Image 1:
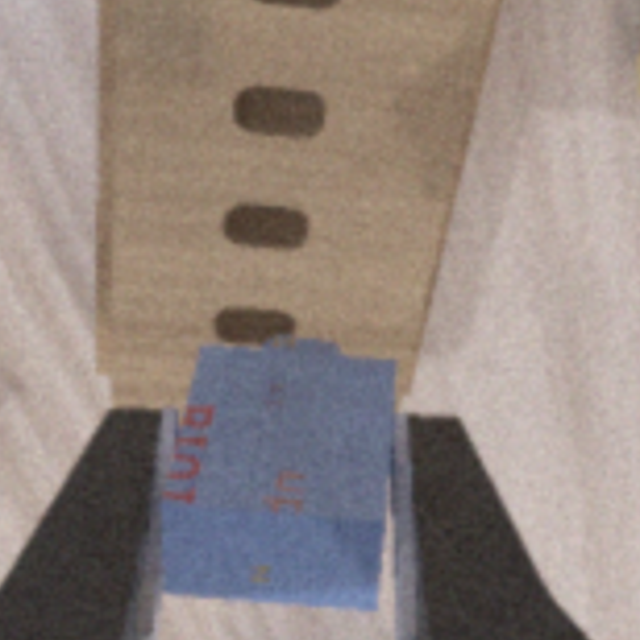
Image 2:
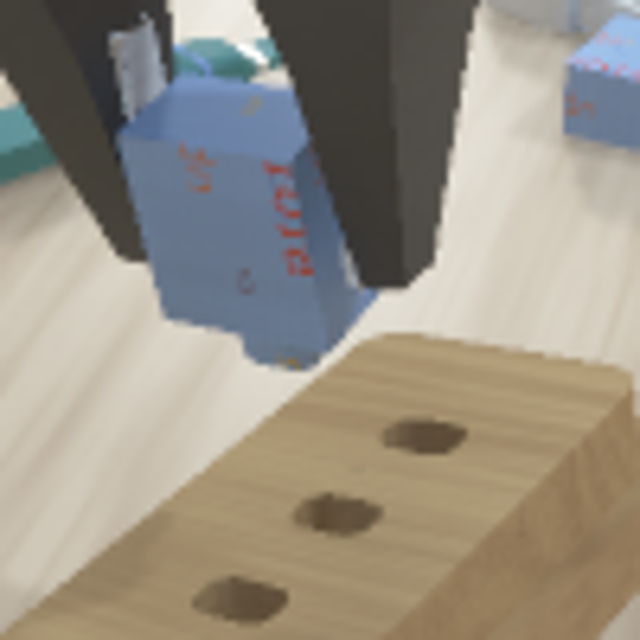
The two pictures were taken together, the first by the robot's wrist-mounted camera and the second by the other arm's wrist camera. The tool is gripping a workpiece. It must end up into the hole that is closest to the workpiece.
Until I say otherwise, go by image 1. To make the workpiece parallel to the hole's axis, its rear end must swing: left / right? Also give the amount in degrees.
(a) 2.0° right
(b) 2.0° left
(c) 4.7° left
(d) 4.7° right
d
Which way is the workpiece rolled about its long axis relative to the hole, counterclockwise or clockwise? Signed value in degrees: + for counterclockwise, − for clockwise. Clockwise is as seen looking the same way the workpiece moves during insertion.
4.0
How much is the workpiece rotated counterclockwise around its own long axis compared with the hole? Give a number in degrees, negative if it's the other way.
4.0
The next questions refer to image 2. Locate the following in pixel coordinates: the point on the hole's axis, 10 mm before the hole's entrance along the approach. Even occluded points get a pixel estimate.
(318, 425)
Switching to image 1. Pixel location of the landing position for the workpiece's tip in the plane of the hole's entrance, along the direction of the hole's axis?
(305, 248)
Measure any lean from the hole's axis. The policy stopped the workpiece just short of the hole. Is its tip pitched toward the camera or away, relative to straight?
Its tip is pitched away from the camera.
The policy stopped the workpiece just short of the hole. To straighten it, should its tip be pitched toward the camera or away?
Its tip should be pitched toward the camera.
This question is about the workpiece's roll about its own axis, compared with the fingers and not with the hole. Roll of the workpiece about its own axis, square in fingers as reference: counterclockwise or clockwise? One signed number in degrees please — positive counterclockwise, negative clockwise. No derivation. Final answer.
-0.3
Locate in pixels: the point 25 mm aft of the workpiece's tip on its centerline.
(274, 546)
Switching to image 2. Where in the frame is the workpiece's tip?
(286, 352)
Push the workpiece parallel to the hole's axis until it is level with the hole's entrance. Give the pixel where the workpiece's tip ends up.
(315, 492)
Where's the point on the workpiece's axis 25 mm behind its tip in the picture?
(236, 129)
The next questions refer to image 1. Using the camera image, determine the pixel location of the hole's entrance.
(266, 227)
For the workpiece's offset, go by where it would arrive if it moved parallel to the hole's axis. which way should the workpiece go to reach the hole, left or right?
left
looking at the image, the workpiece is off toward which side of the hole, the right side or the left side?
the right side
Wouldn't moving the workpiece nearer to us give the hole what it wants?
Yes
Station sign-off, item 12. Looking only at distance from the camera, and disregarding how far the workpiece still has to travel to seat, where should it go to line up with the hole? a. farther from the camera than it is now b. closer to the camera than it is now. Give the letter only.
b
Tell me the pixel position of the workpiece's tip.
(303, 356)
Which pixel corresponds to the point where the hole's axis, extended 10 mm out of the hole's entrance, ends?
(262, 293)
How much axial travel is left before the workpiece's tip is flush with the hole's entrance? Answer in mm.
15.7 mm
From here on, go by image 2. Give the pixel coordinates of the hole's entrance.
(336, 514)
